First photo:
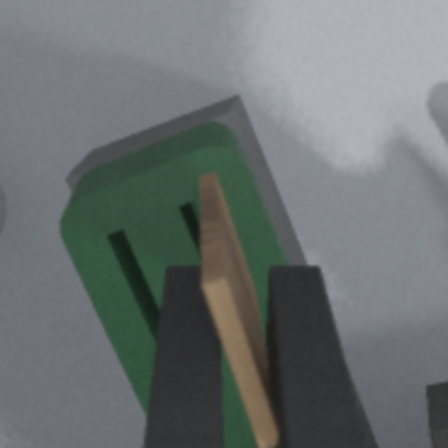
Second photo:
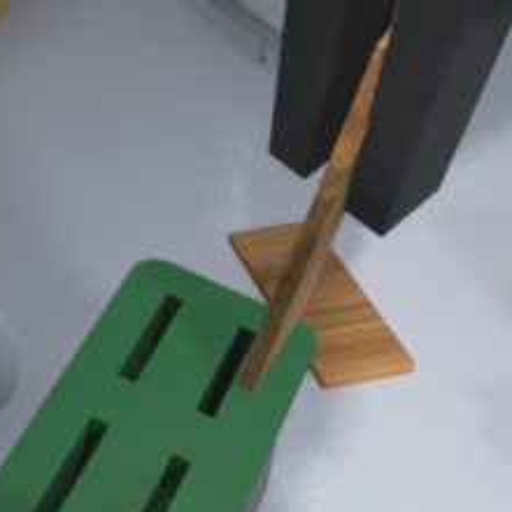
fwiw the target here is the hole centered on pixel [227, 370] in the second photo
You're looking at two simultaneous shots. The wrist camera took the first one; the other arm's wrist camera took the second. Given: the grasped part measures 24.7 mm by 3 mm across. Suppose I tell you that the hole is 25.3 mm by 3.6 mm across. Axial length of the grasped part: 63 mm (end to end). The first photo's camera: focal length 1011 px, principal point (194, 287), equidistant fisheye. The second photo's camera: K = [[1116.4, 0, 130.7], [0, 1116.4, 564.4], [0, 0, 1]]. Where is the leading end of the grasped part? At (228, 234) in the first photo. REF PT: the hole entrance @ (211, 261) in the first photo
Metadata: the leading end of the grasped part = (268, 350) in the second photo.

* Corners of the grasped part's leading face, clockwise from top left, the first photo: (199, 176), (215, 171), (255, 290), (240, 295)
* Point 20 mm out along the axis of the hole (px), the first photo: (213, 296)
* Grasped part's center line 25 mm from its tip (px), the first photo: (232, 276)
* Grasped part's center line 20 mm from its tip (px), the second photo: (306, 263)
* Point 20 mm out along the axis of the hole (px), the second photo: (261, 285)
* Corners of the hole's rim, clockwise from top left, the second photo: (240, 325), (257, 333), (213, 418), (195, 410)
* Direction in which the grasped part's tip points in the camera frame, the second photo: [-0.21, 0.57, 0.79]
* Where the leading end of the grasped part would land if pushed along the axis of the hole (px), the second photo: (262, 365)
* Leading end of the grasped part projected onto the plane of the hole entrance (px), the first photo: (227, 228)
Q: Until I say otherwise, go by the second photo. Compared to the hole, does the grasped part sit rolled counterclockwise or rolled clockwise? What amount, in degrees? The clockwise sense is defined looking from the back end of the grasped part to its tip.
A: 4° clockwise
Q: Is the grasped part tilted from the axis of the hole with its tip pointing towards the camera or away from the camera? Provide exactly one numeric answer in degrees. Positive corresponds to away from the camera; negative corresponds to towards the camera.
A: 0
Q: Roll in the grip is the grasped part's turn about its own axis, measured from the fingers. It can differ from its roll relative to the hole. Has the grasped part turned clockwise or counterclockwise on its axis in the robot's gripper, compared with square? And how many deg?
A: 19° counterclockwise
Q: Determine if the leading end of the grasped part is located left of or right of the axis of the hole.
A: Right
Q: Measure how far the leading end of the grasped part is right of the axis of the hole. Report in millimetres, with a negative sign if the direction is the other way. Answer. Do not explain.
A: 5.5
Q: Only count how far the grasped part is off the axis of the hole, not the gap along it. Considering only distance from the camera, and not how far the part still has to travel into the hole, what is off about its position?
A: It is too far from the camera
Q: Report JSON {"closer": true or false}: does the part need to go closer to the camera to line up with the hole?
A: {"closer": true}
